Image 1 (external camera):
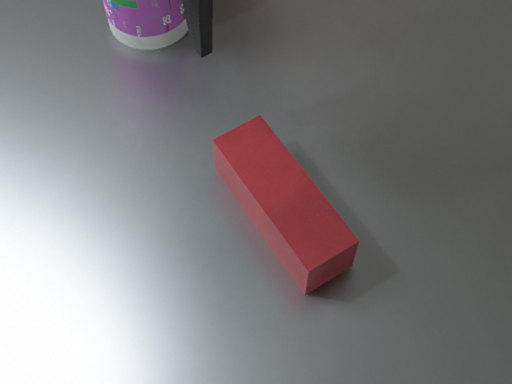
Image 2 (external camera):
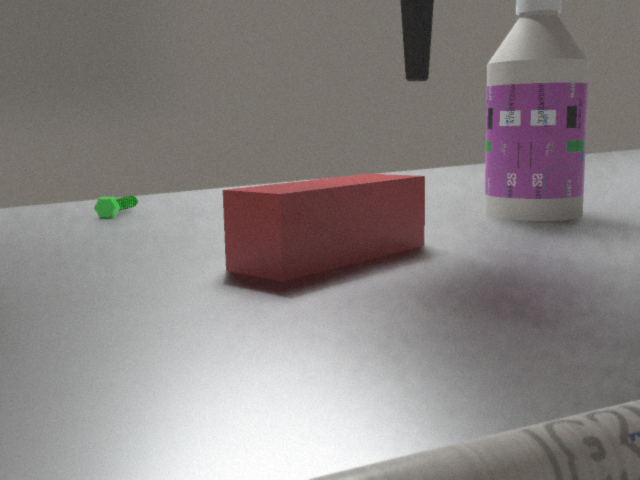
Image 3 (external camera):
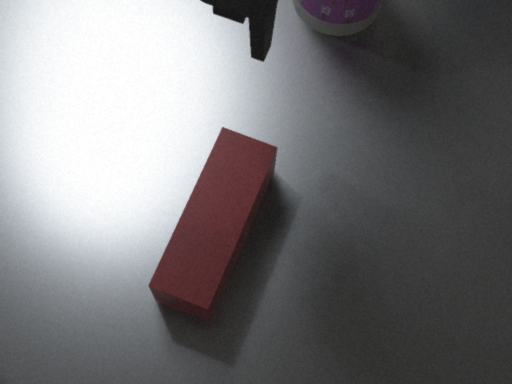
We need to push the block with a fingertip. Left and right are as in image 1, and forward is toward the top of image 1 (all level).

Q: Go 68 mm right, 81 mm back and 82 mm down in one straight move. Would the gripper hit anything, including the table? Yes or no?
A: Yes
